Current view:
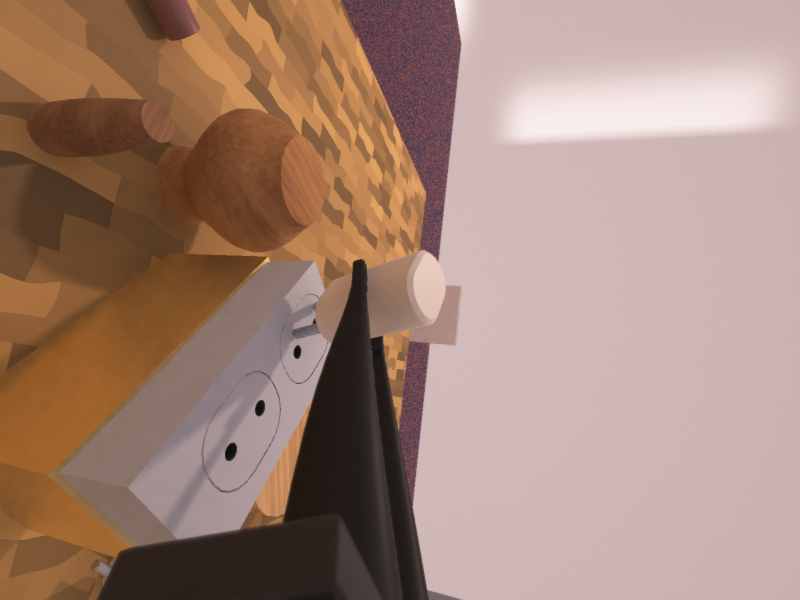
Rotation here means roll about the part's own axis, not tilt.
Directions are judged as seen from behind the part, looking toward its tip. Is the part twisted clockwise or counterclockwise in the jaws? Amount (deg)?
0°
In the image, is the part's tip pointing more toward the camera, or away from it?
Away
